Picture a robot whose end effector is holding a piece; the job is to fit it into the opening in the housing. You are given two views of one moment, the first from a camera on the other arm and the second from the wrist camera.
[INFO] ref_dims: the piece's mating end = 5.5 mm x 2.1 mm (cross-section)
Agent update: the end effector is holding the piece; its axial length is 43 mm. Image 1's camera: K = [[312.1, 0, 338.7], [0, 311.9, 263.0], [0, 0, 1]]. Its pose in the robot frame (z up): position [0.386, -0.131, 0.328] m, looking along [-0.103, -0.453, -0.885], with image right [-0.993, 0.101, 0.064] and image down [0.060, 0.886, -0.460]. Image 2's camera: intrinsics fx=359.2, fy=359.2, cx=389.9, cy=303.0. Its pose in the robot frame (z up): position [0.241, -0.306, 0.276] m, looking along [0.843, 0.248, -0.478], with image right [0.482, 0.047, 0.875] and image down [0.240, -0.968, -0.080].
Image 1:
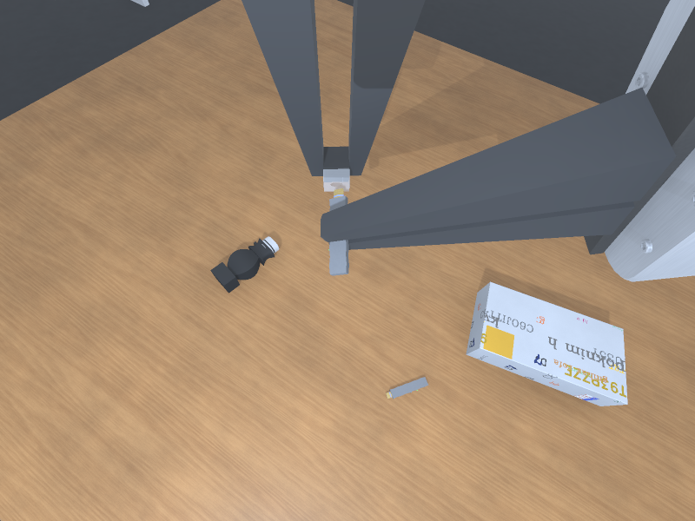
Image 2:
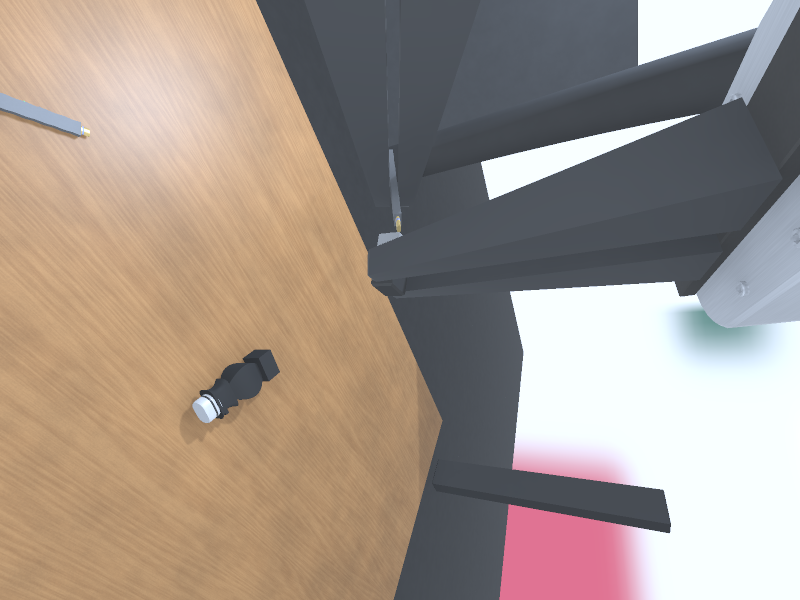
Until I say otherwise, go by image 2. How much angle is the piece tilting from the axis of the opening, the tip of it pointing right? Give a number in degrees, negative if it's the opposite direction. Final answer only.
13.1
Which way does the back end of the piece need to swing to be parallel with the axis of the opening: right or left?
right
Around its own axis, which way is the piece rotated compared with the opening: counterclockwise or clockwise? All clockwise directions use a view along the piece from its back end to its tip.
counterclockwise
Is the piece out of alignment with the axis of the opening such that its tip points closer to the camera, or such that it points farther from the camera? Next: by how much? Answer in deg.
closer, 7.6°
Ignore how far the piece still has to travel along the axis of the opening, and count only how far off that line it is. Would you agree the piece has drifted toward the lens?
Yes
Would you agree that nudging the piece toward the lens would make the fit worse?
Yes
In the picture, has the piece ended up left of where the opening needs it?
No
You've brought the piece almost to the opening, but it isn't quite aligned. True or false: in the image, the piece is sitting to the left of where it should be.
False
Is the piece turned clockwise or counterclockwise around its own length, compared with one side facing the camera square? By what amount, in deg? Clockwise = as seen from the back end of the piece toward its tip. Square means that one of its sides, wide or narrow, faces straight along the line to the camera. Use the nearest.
Can't tell exactly from this view: somewhere between 12.0° clockwise and 26.0° counterclockwise. A closer look or another angle would help.
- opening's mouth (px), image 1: x=336, y=184
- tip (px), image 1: x=338, y=189
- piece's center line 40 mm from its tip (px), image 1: x=339, y=267
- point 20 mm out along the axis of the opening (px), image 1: x=337, y=215
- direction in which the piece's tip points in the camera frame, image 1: [-0.01, -0.96, 0.27]
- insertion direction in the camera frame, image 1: [-0.01, -0.86, 0.51]
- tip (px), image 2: x=398, y=229
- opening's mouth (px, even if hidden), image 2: x=395, y=240
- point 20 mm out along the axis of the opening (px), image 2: x=401, y=201
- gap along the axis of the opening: 5 mm
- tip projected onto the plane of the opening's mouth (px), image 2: x=397, y=239
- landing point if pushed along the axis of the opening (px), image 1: x=338, y=182
